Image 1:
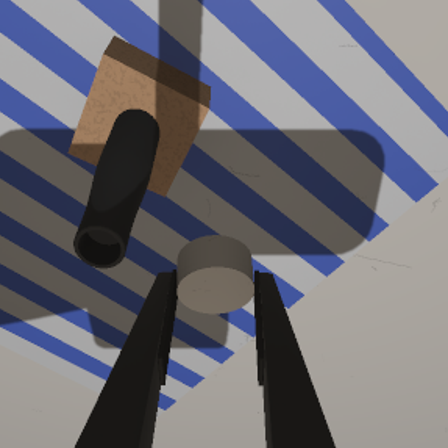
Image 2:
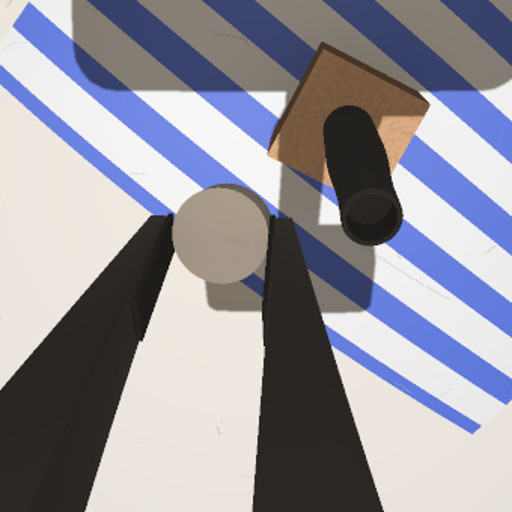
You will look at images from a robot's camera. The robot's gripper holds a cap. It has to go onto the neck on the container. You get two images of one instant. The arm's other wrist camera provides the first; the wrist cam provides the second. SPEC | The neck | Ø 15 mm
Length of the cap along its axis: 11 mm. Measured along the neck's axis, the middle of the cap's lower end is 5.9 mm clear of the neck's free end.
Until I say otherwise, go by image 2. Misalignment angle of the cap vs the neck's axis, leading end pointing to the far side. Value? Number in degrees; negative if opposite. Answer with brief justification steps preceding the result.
Leading end at x=228, y=228
10 mm back along its center line: x=220, y=235
If it were straight, that would be at x=223, y=246
The difference has a component of 10.3 px to the near side
At about 4.22 px/mm, that's 10.3 / 4.22 = 2.4 mm
Its back end leans asin(2.4 / 10) = 14° that way, so its leading end points to the far side
Final answer: 14
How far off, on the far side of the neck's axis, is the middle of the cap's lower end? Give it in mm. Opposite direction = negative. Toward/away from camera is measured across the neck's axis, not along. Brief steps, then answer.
Image 2: leading end at x=228, y=228, neck at x=372, y=218
Image 1: leading end at x=214, y=259, neck at x=99, y=248
Let g be the gap along the axis, d the offset away from image 2's camera, and s the offset to the right in image 2
s ≈ -33.3 mm
In image 2 it looks -5.7 mm out along the axis: 0.39 g + 0.88 d + 0.26 s = -5.7
In image 1 it looks -6.9 mm out along the axis: 0.6 g - 0.75 d + 0.29 s = -6.9
Solving: g = 5.7 mm, d = 0.9 mm
Final answer: 0.9
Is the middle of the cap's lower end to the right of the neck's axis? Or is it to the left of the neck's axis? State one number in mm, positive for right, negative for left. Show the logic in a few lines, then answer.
Leading end at x=228, y=228, neck at x=372, y=218
Gap along the axis ≈ 5.9 mm
Pushed straight on, it lands at x=231, y=218
Its miss has a component of 141.4 px left
Scale that way ≈ 4.24 px/mm
Offset = 141.4 / 4.24 = 33.3 mm
Final answer: -33.3
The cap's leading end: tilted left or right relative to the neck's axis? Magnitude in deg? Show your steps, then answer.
Leading end at x=228, y=228
10 mm back along its center line: x=220, y=235
If it were straight, that would be at x=223, y=246
The difference has a component of 2.3 px left
At about 4.65 px/mm, that's 2.3 / 4.65 = 0.5 mm
Its back end leans asin(0.5 / 10) = 3° that way, so its leading end points right
Final answer: 3 degrees right
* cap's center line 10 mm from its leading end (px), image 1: x=215, y=288
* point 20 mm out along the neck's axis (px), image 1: x=85, y=292
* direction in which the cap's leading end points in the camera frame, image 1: [-0.05, -0.81, 0.59]
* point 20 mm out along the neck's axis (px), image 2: x=381, y=254
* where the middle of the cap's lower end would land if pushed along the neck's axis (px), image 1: x=215, y=248
